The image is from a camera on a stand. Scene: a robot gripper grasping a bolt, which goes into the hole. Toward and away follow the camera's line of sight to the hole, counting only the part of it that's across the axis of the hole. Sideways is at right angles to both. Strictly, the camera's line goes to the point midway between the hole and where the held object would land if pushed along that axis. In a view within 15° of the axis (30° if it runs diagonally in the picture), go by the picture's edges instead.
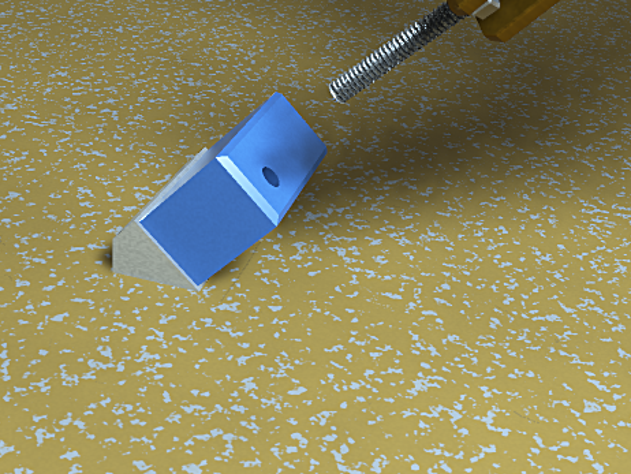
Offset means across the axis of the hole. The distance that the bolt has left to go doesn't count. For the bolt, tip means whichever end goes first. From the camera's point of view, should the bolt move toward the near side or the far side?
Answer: Toward the far side.
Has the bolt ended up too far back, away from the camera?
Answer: No
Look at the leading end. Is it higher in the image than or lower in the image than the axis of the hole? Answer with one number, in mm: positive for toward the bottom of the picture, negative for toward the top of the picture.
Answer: -5
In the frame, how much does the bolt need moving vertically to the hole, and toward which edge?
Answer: 5 mm, toward the bottom edge
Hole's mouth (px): [271, 177]
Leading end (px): [335, 93]
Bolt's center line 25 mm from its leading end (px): [439, 20]
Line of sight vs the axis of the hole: 62 degrees
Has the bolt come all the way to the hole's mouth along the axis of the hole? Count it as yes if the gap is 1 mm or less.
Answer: No
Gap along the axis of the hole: 29 mm
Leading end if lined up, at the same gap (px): [368, 99]
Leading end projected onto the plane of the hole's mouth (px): [235, 175]
